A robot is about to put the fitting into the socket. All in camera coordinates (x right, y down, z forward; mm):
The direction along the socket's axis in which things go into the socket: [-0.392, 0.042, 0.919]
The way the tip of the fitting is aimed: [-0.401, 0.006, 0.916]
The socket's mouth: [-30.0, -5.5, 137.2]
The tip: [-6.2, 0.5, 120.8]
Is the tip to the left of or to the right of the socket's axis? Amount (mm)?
15.5 mm right

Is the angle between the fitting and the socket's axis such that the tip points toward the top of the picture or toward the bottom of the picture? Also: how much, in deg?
2 deg up

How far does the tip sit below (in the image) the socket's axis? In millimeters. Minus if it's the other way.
6.7

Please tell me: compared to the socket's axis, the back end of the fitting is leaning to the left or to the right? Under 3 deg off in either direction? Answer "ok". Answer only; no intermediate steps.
ok
